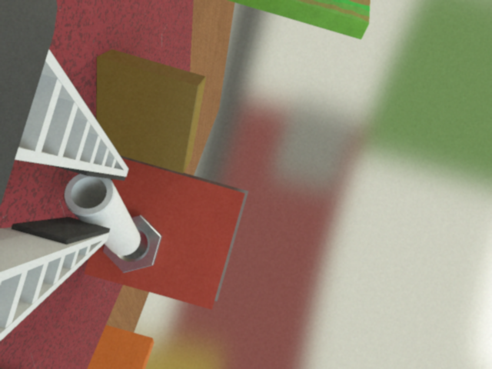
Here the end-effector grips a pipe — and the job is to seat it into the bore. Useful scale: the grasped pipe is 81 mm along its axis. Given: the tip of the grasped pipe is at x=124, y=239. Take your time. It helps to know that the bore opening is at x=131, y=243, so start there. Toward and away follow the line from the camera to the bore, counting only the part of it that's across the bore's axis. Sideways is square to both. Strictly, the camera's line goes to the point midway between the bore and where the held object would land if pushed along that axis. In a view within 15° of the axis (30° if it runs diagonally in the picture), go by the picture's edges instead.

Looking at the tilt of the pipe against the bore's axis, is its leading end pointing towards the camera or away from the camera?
away

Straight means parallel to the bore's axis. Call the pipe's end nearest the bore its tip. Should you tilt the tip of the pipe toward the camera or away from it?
toward

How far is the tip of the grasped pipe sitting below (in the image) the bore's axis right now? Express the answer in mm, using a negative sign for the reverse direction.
-4.0

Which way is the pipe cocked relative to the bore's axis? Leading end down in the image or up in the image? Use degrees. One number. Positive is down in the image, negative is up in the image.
14.4

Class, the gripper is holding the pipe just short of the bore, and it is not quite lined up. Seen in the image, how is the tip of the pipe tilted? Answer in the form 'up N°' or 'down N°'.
down 14.4°

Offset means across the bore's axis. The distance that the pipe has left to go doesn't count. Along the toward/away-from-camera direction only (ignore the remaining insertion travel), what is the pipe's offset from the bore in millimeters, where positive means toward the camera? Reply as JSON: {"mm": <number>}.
{"mm": 5.7}

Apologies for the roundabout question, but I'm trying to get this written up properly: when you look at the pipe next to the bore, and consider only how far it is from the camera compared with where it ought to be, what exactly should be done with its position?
Move it farther from the camera
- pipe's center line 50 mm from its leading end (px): x=106, y=215
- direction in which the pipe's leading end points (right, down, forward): [-0.15, 0.35, 0.92]
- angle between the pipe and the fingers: 20.6°
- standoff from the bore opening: 27.7 mm
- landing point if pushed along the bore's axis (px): x=137, y=234
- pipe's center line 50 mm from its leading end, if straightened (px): x=88, y=254
